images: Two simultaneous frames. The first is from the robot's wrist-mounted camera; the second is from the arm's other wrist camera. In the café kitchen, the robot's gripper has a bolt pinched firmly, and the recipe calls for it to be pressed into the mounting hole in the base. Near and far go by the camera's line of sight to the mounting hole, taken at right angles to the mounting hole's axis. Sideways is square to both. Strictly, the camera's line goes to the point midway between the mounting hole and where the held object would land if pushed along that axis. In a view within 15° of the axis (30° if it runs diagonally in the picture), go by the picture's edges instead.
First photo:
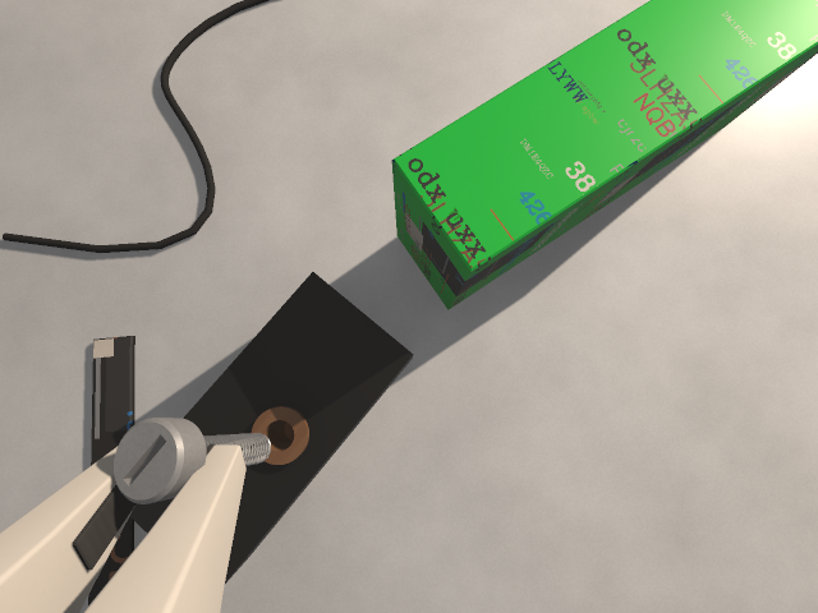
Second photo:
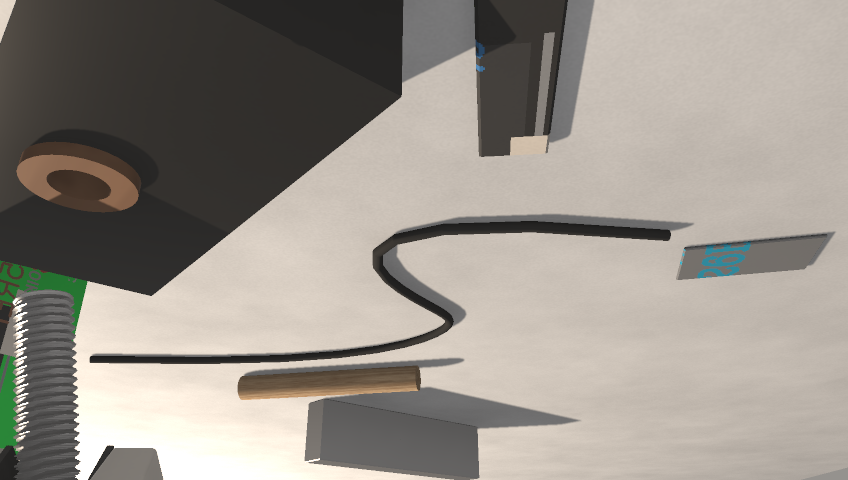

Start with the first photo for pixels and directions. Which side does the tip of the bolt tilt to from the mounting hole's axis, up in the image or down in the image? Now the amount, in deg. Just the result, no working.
down, 10 deg

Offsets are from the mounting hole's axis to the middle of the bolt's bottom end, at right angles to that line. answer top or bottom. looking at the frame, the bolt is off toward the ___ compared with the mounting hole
bottom

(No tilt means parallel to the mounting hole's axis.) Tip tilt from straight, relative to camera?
9° toward the camera.
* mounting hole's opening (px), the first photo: [279, 435]
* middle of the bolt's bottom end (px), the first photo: [258, 448]
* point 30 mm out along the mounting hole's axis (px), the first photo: [242, 451]
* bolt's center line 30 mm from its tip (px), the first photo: [175, 457]
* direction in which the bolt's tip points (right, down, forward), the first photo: [0.22, 0.24, 0.95]
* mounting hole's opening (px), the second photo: [79, 185]
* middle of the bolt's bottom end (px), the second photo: [43, 298]
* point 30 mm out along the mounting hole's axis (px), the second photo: [31, 368]
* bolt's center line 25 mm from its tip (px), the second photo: [48, 474]
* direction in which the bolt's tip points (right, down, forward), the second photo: [-0.22, -0.91, 0.35]
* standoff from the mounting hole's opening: 20 mm
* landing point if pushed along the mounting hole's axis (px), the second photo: [74, 183]
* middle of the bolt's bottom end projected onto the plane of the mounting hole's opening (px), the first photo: [280, 438]
